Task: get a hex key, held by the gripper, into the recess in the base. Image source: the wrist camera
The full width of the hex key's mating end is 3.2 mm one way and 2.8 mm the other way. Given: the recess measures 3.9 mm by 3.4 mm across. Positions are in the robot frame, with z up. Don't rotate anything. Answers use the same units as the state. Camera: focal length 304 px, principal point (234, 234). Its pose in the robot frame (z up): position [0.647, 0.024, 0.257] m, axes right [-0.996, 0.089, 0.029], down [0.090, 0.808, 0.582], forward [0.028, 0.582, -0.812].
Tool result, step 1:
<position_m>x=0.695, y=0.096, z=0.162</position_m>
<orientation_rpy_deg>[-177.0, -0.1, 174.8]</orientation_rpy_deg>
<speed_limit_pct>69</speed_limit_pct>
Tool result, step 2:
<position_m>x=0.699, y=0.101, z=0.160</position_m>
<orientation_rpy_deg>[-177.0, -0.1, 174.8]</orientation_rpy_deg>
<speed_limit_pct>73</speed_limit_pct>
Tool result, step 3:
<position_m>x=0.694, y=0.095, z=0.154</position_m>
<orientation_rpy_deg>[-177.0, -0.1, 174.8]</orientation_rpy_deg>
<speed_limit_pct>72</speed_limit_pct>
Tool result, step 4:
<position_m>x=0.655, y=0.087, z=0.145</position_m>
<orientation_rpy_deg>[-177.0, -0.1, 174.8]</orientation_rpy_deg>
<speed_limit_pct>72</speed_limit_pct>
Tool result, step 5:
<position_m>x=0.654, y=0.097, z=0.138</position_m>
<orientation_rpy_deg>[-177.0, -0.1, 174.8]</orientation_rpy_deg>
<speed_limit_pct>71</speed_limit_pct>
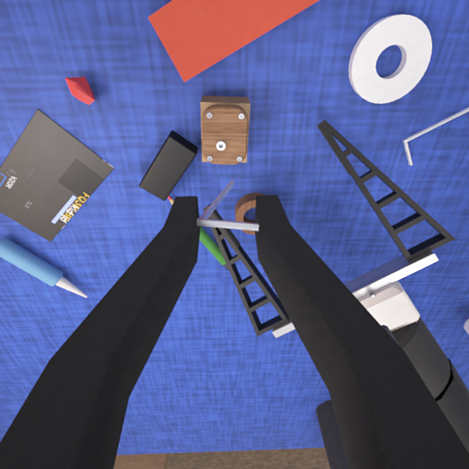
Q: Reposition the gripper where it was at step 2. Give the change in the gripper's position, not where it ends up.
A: x=0.045, y=0.004, z=0.022

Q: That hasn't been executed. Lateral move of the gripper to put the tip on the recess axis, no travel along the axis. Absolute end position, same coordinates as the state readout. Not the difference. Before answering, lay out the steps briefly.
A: Now at x=0.654, y=0.097, z=0.138
Move by x=0.007, y=-0.008, z=0.000
x: 0.654 + 0.007 = 0.661
y: 0.097 - 0.008 = 0.089
z: 0.138 + 0.000 = 0.138
Answer: x=0.661, y=0.089, z=0.138
